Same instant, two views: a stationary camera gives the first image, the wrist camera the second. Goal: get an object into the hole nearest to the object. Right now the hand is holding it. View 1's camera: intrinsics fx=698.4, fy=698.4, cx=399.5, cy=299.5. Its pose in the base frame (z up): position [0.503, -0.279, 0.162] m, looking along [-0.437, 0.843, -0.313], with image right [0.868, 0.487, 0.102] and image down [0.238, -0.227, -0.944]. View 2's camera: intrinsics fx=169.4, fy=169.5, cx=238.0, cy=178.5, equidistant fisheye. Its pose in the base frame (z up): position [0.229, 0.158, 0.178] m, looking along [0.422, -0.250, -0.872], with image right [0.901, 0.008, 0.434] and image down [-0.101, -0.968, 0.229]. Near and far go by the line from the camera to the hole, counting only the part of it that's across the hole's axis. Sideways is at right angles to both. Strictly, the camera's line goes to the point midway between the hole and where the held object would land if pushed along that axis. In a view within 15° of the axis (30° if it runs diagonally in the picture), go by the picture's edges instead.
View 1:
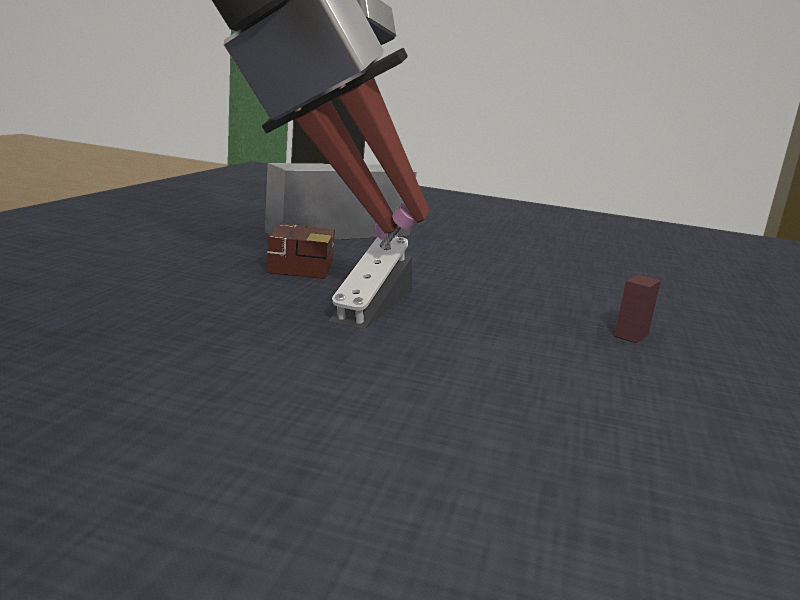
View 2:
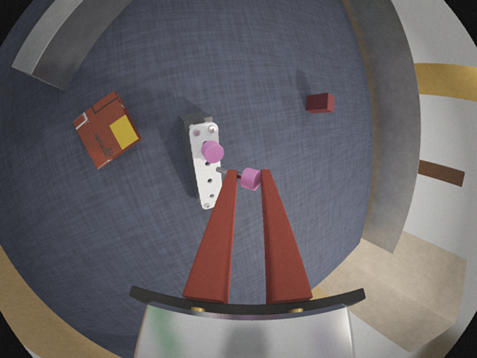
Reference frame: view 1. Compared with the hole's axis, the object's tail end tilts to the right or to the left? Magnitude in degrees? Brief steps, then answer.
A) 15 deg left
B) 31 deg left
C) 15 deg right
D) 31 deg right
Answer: Tip at (382, 247)
30 mm back along its center line: (404, 218)
If it were straight, that would be at (380, 208)
The difference has a component of 23.1 px to the right
At about 1.5 px/mm, that's 23.1 / 1.5 = 15.4 mm
Its tail end leans asin(15.4 / 30) = 31° that way, so its tip points to the left
Answer: D
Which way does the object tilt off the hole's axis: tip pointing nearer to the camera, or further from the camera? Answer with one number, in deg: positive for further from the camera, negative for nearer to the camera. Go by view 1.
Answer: +12
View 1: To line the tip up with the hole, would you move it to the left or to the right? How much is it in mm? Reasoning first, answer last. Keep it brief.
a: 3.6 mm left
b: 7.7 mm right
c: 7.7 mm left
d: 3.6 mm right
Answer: Tip at (382, 247), hole at (377, 261)
Gap along the axis ≈ 12.6 mm
Pushed straight in, it lands at (382, 262)
Its miss has a component of 5.1 px to the right
Scale that way ≈ 1.43 px/mm
Offset = 5.1 / 1.43 = 3.6 mm
Answer: a
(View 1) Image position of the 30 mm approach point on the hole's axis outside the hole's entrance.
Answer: (376, 224)
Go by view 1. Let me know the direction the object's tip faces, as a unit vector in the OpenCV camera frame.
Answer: [-0.51, 0.60, 0.62]
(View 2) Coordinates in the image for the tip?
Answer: (216, 168)
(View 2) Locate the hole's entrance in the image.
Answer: (207, 163)
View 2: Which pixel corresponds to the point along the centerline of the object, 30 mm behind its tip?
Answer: (248, 178)
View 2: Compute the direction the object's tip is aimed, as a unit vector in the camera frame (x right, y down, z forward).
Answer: [-0.86, -0.26, 0.43]
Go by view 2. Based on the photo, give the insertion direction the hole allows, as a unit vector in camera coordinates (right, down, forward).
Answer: [-0.46, -0.52, 0.72]
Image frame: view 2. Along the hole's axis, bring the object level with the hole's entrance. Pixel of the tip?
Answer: (211, 162)
